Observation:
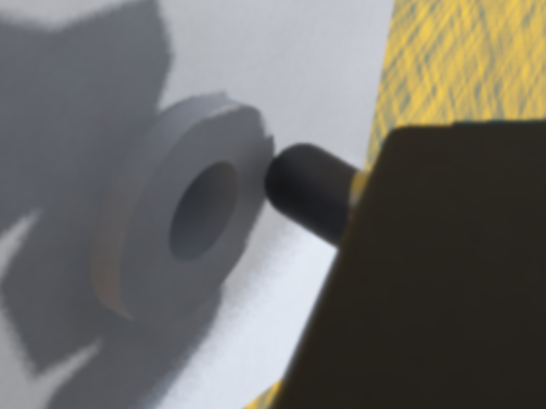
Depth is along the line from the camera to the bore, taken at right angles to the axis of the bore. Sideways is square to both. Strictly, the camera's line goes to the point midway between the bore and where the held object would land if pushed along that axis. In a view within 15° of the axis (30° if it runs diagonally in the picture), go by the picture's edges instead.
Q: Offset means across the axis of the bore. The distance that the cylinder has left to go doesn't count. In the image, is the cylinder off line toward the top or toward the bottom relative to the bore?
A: Toward the top

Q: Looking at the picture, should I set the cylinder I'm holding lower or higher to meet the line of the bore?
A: lower

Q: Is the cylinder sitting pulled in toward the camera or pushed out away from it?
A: Pushed out away from the camera, 8.1 mm.

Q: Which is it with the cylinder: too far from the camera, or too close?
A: Too far from the camera, 8.1 mm.

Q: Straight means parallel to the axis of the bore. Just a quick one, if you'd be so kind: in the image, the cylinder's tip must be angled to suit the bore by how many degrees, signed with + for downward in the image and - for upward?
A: +8.3°
